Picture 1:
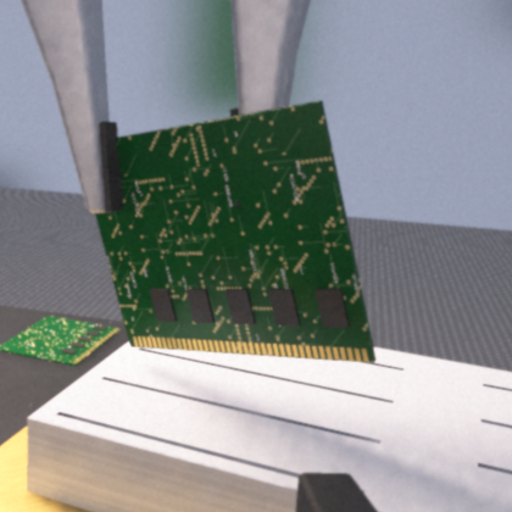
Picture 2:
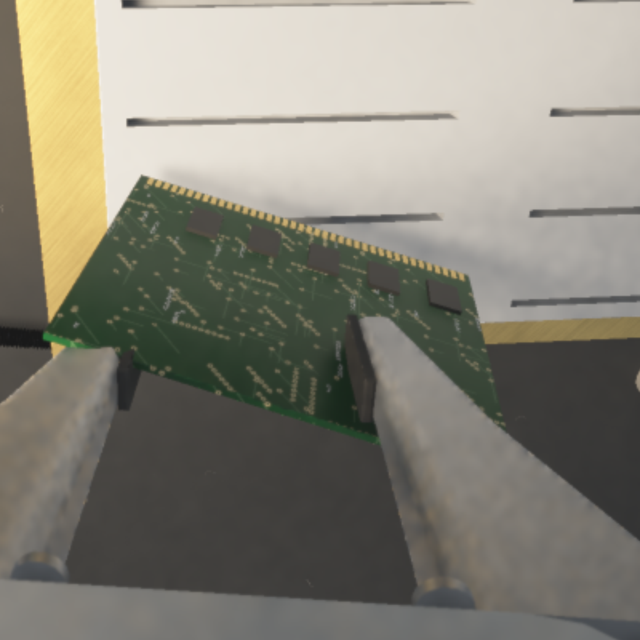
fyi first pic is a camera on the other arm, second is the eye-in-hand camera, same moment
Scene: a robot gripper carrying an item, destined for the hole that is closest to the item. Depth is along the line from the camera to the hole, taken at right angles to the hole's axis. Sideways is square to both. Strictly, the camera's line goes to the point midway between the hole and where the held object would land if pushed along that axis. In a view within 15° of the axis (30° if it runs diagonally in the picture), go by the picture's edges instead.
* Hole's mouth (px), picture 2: (289, 221)

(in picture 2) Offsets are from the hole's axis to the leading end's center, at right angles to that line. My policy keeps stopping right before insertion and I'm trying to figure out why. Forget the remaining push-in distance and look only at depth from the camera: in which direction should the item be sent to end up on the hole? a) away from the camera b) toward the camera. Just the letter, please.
a

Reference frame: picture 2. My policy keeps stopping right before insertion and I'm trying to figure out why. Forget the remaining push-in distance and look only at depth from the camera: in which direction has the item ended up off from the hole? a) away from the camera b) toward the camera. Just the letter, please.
b

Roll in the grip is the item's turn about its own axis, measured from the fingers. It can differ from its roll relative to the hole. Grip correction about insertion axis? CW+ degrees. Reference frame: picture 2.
-14°

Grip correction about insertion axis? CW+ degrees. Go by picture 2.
-14°

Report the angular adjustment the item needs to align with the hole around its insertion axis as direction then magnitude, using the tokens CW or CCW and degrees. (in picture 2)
CCW 14
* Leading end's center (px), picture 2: (302, 226)

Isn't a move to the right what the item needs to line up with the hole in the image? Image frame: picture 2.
No

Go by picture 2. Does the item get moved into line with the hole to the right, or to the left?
left
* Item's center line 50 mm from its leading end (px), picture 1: (198, 188)
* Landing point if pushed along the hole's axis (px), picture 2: (291, 205)

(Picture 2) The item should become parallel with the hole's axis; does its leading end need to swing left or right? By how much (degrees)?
Left, 16°

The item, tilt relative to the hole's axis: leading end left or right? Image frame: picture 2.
Right
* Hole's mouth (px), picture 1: (230, 407)
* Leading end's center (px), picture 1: (238, 353)
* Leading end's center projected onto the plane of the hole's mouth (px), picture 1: (235, 401)
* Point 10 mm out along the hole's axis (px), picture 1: (232, 375)
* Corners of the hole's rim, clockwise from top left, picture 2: (136, 222), (439, 212), (438, 220), (136, 230)
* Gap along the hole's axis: 15 mm
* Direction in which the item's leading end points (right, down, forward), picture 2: [0.19, -0.52, 0.83]
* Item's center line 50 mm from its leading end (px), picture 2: (286, 347)
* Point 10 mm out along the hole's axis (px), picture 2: (297, 235)
